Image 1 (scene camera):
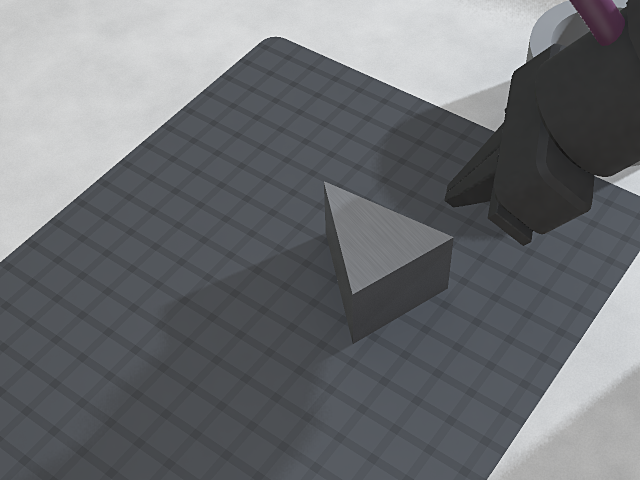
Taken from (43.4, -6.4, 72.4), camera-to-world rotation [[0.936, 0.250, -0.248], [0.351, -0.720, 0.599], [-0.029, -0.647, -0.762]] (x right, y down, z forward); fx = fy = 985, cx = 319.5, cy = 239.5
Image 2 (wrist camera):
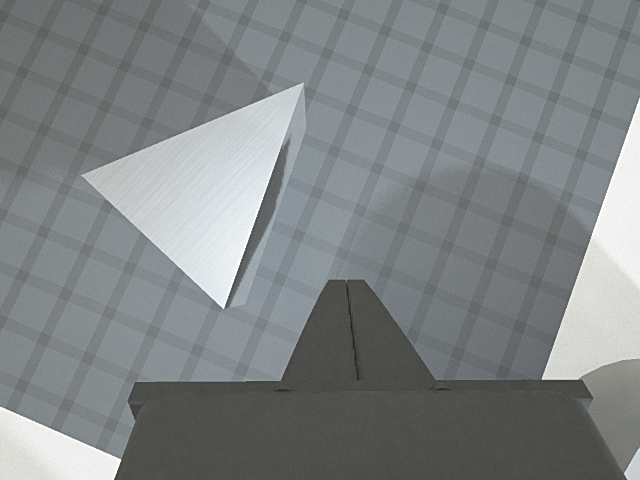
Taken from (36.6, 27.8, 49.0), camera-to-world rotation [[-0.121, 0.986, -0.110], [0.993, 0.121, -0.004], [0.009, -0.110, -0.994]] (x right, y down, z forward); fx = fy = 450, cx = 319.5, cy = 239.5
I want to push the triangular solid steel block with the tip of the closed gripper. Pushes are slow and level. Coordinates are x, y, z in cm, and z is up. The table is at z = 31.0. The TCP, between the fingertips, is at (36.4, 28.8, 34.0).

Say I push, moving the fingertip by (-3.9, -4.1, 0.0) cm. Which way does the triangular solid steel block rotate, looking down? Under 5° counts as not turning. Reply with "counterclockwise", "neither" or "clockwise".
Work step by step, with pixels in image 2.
The push goes from (345, 286) to (238, 157).
In image 2, it goes mostly up.
The center of mass is at (218, 199). Projected to the push's height, it's at (212, 194).
The push's line passes right of the center of mass.
Pushing up, right of the center of mass, turns it counterclockwise.
Answer: counterclockwise
